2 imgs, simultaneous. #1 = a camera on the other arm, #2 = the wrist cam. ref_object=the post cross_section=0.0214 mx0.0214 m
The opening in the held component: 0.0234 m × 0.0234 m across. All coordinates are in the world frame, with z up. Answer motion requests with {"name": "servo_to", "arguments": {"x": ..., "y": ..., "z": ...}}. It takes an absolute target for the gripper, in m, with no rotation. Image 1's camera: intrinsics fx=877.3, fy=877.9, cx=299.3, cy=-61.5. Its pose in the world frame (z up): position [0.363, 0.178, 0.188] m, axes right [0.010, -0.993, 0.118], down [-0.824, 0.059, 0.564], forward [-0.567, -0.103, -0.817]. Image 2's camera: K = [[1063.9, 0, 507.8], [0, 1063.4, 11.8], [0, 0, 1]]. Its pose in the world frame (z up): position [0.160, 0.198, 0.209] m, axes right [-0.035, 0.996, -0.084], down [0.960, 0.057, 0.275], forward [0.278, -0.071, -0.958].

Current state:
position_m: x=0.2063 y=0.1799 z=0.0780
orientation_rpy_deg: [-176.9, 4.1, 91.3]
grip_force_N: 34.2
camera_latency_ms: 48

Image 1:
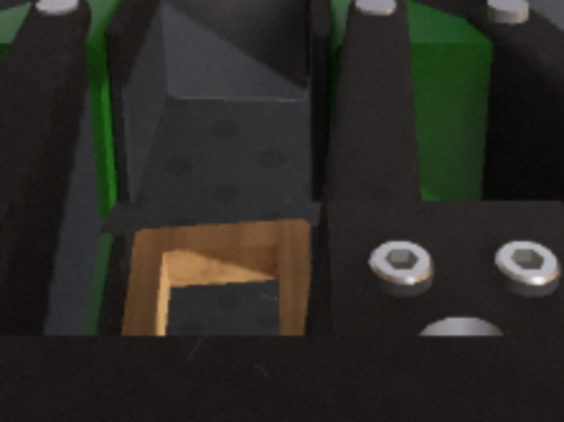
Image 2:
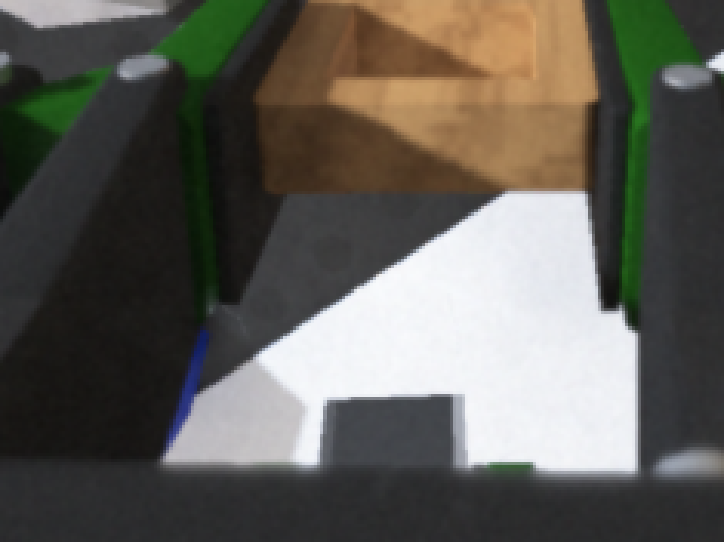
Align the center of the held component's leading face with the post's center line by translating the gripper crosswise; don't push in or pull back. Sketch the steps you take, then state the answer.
Now at x=0.2063 y=0.1799 z=0.0780
Move by x=0.0001 y=-0.0068 z=0.0008
x: 0.2063 + 0.0001 = 0.2064
y: 0.1799 - 0.0068 = 0.1731
z: 0.0780 + 0.0008 = 0.0788
Final answer: {"name": "servo_to", "arguments": {"x": 0.2064, "y": 0.1731, "z": 0.0788}}
